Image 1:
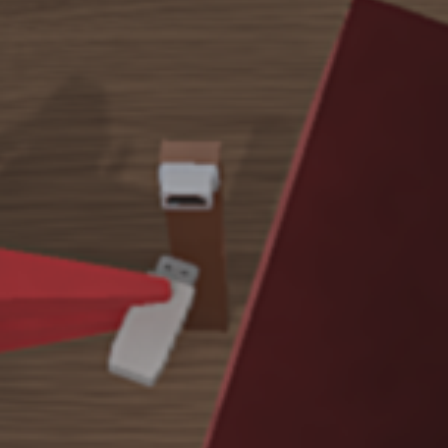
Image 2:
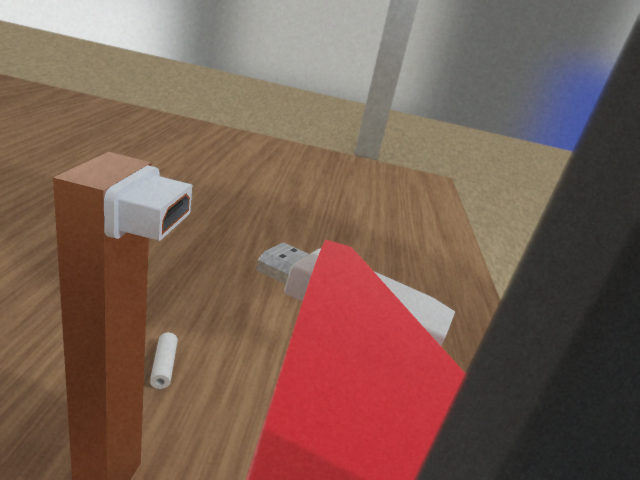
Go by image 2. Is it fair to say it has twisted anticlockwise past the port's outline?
No

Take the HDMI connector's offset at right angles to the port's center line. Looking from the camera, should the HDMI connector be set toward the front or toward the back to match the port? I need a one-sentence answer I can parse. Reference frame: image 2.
It should be set toward the front.

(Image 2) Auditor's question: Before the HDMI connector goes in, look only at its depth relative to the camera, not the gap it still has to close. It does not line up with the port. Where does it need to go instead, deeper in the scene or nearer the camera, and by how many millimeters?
Nearer the camera, 2.5 mm

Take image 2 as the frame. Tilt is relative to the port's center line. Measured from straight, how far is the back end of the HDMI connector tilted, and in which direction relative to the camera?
13°, toward the camera

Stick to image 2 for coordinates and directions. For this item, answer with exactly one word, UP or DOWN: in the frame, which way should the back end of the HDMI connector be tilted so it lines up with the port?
UP

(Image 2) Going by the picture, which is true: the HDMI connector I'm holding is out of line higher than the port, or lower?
lower

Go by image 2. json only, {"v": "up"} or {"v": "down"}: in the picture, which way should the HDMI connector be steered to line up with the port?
{"v": "up"}
